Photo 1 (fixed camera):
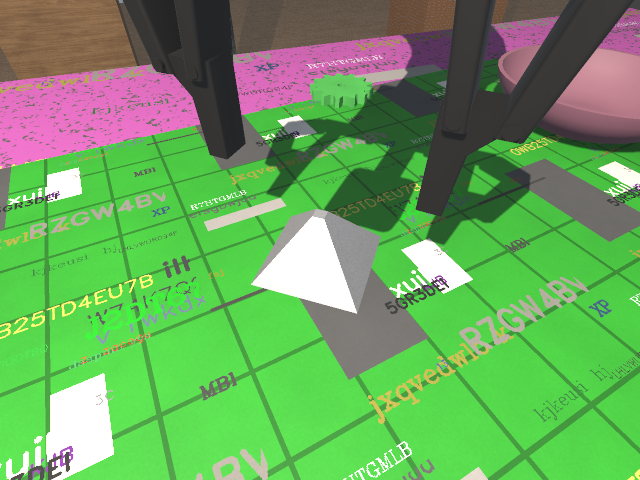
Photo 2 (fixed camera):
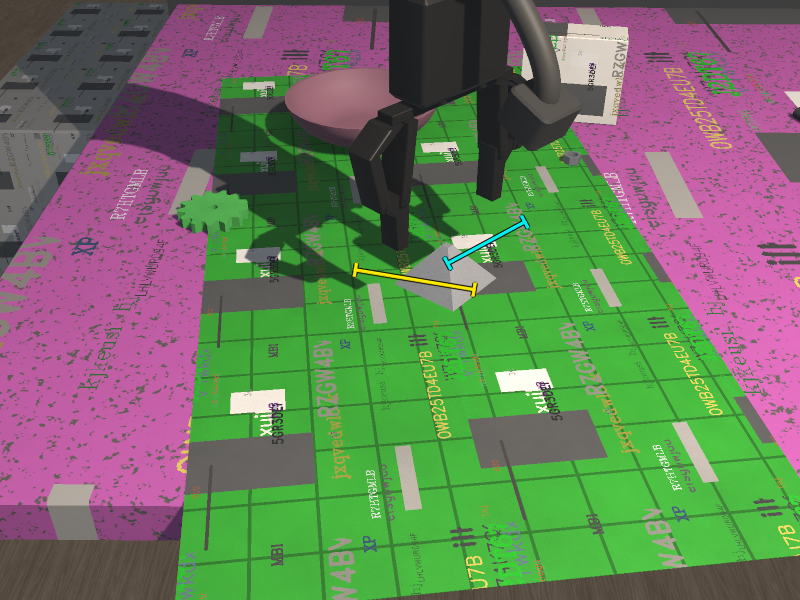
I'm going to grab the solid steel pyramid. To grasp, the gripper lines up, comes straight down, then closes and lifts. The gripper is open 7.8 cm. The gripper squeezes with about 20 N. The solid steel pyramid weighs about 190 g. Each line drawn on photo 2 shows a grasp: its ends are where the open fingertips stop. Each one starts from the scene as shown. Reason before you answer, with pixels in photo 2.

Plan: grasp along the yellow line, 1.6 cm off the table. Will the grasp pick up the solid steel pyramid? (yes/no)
Open fingertips: (355, 269) and (474, 289)
Way in: clear.
Between the pads: nothing. They close 0.6 cm short of it.
Answer: no

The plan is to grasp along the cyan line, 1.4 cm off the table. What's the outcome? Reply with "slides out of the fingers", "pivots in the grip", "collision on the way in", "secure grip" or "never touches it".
Open fingertips: (447, 263) and (524, 221)
Way in: a finger hits the solid steel pyramid at (441, 245).
Answer: collision on the way in
